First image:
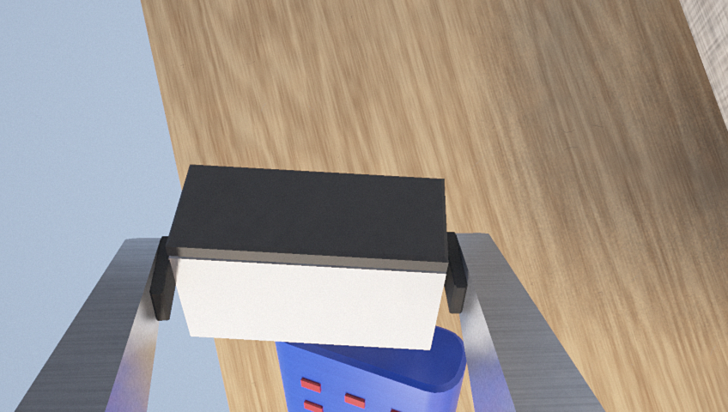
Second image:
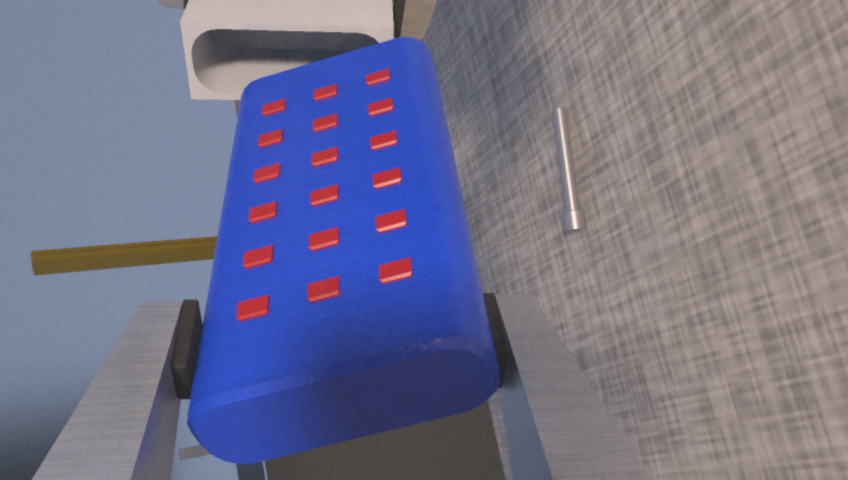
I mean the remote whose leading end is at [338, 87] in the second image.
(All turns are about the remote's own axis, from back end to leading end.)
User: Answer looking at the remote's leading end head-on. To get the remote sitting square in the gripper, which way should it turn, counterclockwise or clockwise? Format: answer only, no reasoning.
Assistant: Counterclockwise
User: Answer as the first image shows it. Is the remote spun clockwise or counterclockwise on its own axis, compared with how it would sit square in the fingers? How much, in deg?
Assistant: Clockwise, 18 deg
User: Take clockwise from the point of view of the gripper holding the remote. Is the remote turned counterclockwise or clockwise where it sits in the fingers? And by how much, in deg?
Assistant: Counterclockwise, 18 deg
